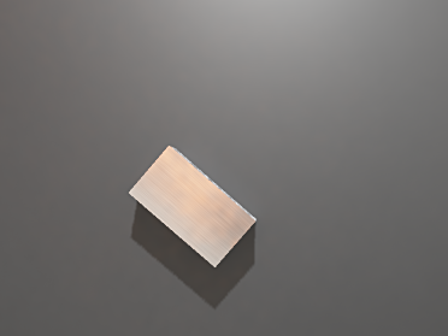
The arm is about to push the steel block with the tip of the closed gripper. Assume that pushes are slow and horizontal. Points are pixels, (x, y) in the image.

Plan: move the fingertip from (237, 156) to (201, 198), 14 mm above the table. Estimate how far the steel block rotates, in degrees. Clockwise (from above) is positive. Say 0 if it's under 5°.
0
